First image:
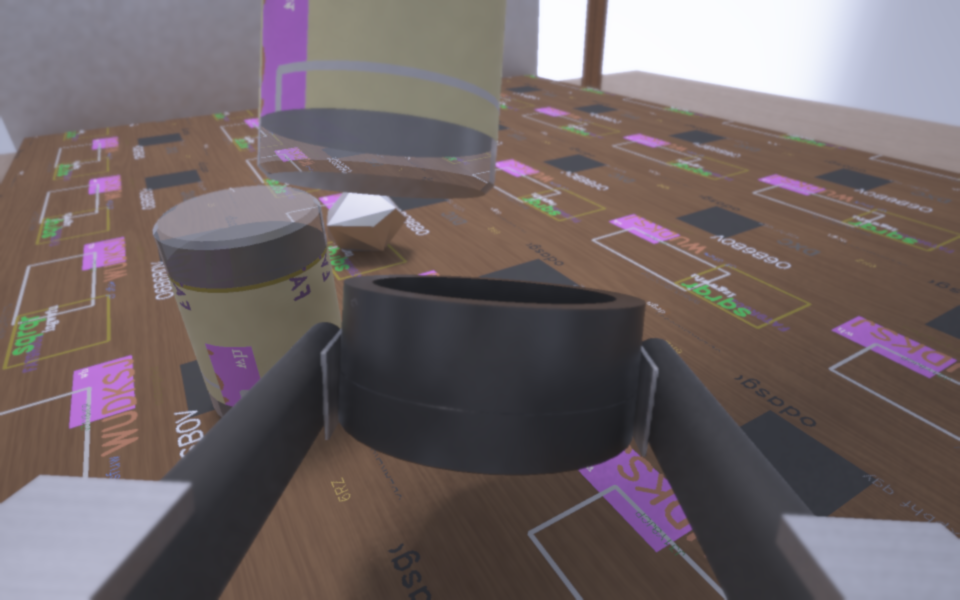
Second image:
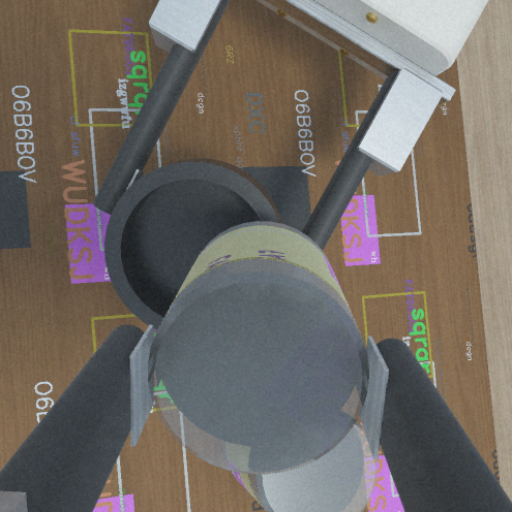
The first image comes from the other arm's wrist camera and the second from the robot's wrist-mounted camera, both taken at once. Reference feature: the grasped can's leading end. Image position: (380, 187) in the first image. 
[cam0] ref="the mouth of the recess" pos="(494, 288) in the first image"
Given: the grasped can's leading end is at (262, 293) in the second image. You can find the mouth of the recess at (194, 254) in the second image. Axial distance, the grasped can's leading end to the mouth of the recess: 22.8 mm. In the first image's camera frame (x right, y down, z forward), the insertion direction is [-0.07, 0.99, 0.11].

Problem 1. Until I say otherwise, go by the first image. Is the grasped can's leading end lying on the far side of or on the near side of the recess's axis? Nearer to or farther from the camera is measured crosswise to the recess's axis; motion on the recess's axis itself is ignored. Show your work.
The first image: leading end at (380, 187), recess at (494, 288)
The second image: leading end at (262, 293), recess at (194, 254)
Let g be the gap along the axis, d the offset away from the first image's camera, and s the offset to the right in the first image
s ≈ -29.4 mm
In the first image it looks 22.2 mm out along the axis: 1.0 g + 0.09 d + 0.01 s = 22.2
In the second image it looks -1.0 mm out along the axis: 0.23 g + 0.96 d + 0.15 s = -1.0
Solving: g = 22.7 mm, d = -1.9 mm
Final answer: near side
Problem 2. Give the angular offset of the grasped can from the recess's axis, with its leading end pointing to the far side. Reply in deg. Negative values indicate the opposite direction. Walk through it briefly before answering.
If it were straight, the grasped can would be seen about 94° from end-on
It's seen about 95° from end-on
Its rear end leans 95 - 94 = 1° to the far side, so its leading end points to the near side
Final answer: -1
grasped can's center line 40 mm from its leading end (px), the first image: (388, 14)
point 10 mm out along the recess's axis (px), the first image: (496, 248)
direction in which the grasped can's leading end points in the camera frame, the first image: [-0.06, 0.99, 0.09]
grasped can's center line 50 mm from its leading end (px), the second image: (259, 341)
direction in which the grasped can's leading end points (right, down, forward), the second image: [0.03, -0.30, 0.95]
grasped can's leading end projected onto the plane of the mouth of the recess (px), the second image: (262, 278)
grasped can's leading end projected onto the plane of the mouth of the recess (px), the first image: (375, 281)
